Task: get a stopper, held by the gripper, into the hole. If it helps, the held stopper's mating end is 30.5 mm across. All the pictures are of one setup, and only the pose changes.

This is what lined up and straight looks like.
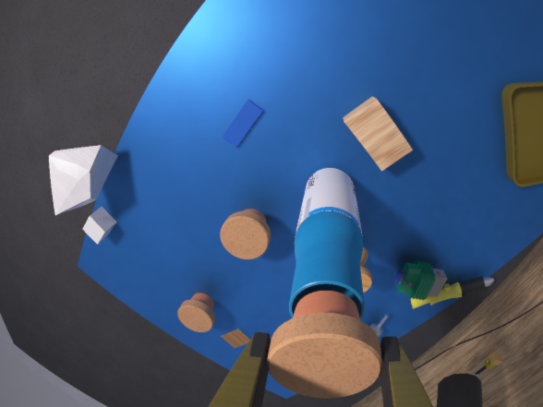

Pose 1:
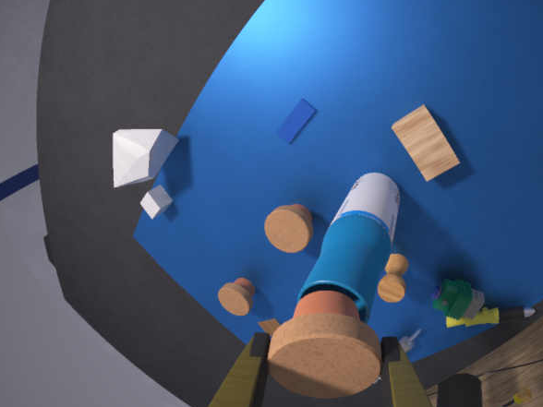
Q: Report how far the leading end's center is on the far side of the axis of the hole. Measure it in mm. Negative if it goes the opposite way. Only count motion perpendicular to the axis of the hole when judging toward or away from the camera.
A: -1
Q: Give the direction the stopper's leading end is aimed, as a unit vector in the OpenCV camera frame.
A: [0.05, -0.54, 0.84]

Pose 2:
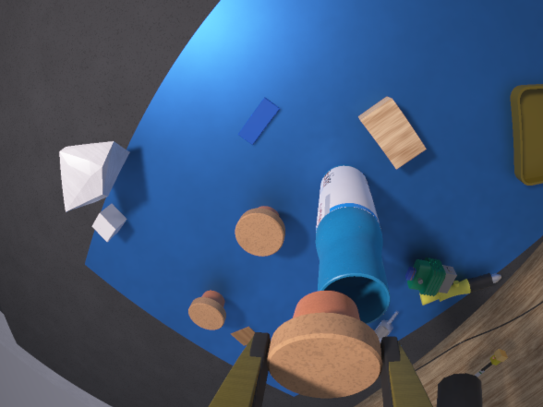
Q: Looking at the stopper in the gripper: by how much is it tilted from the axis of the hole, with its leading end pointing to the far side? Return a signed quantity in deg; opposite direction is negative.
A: 0
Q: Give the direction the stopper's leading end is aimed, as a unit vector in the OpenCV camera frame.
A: [0.05, -0.54, 0.84]

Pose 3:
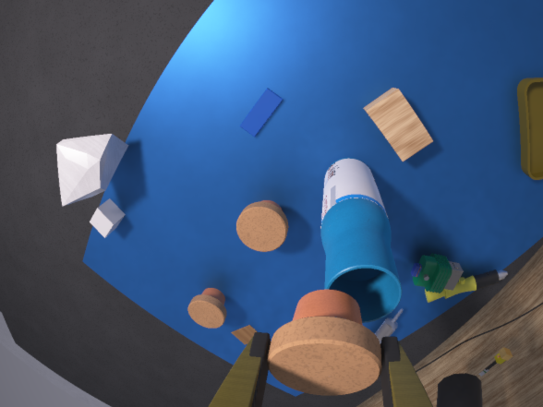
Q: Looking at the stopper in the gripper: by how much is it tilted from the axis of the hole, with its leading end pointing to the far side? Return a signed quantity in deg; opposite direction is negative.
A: -5
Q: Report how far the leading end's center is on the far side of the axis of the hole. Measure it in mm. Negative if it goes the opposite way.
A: 5
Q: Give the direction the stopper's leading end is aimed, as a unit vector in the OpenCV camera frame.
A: [0.08, -0.60, 0.79]

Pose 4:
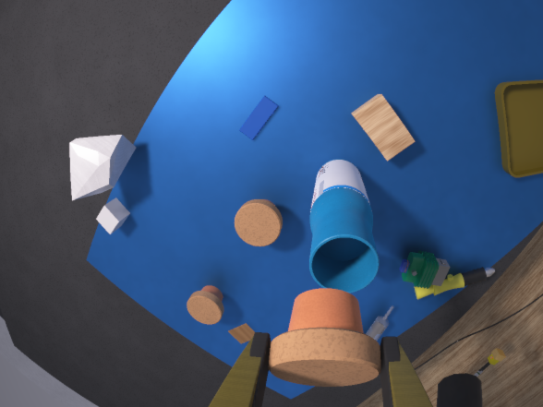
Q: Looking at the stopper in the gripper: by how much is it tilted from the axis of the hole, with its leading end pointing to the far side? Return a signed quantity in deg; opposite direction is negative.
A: -22
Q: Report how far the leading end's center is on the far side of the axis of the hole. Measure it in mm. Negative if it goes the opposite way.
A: 5
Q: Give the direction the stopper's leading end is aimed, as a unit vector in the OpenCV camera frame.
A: [0.04, -0.77, 0.63]

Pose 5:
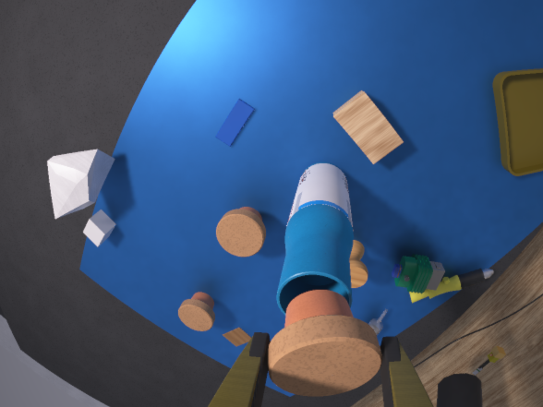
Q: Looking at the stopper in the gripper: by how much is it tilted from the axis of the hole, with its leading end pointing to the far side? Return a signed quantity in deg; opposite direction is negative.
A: -3
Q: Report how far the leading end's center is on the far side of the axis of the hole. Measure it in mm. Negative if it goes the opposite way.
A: 1
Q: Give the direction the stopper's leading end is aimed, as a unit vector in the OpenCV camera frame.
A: [-0.10, -0.58, 0.81]

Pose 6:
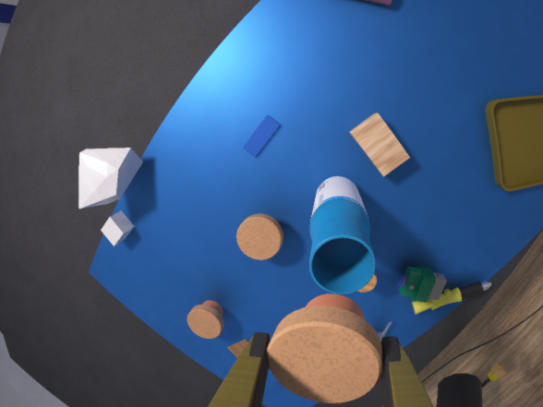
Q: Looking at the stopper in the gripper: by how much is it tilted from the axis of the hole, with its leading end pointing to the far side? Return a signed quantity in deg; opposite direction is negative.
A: 1
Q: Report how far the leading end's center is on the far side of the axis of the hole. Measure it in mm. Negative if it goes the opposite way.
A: 12
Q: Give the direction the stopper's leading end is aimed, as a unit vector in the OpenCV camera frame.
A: [0.18, -0.38, 0.91]

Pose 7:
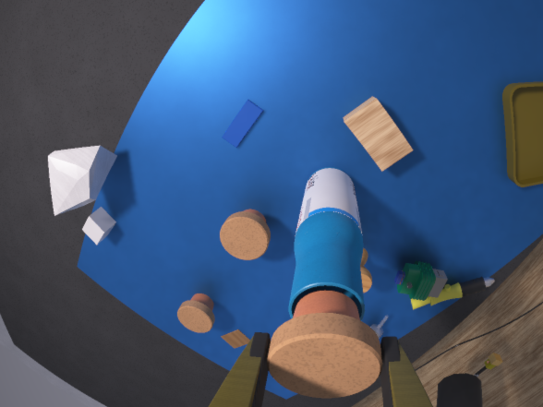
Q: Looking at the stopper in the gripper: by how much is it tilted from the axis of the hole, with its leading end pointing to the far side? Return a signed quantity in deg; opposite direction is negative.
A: 0
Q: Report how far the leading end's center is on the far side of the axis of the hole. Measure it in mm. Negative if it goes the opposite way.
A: 0
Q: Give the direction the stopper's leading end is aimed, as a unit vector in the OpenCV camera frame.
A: [0.05, -0.54, 0.84]
